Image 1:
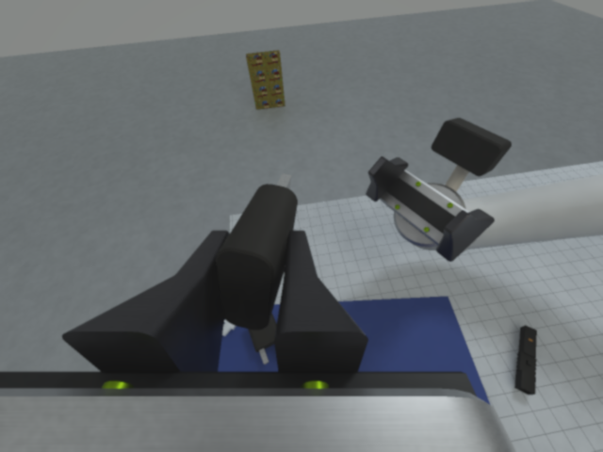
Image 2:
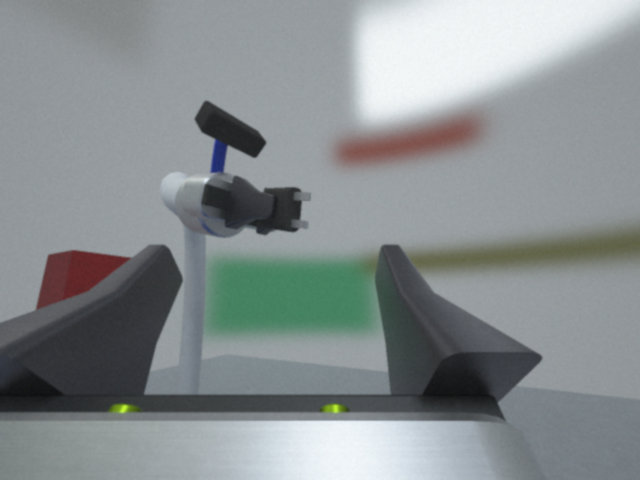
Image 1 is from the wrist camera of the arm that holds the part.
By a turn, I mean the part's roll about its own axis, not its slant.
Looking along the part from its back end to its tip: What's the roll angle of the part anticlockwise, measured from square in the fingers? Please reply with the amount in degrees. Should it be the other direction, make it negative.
-8.1
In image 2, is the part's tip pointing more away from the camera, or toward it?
Toward
